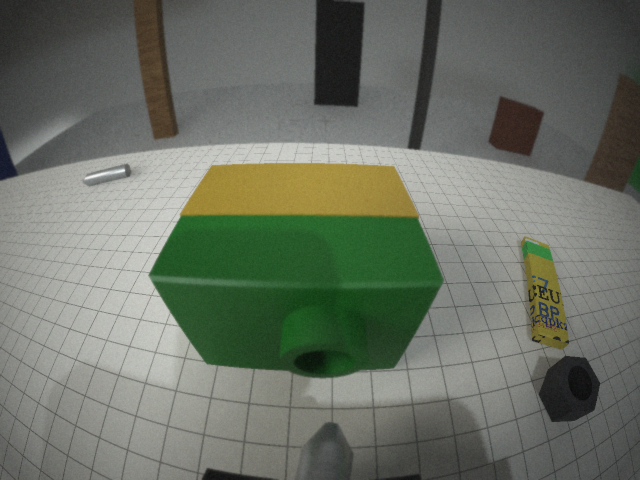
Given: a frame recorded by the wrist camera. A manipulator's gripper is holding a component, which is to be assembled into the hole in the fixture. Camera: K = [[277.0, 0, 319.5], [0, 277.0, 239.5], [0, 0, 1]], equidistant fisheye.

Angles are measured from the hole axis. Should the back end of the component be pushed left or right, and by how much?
Right, 9°

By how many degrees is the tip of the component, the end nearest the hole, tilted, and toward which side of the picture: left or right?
9° to the right

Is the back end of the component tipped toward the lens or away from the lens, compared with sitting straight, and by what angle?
Toward the lens, 6°

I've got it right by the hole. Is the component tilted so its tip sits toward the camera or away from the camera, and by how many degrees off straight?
Tip away from the camera, 6°

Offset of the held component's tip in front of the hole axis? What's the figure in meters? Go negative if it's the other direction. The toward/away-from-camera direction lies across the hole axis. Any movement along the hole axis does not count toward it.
-0.0072

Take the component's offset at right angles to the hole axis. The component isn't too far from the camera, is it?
Yes, it is.

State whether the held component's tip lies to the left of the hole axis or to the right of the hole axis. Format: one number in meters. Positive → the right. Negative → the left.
0.0011

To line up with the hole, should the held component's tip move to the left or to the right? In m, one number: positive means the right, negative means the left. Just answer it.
-0.0011

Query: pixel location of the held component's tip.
(331, 424)

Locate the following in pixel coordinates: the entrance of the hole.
(324, 363)

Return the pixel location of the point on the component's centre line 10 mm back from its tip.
(323, 472)

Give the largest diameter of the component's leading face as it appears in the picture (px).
15 px

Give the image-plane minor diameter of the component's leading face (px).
4 px

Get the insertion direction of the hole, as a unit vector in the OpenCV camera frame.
[-0.01, -0.66, 0.75]

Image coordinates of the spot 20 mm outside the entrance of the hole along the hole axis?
(326, 469)

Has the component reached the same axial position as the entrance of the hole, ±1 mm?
no

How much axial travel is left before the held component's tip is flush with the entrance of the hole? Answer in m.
0.0106 m

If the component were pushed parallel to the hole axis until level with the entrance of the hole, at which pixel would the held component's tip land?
(330, 376)

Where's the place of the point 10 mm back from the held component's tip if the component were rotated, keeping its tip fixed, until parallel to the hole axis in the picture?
(333, 472)
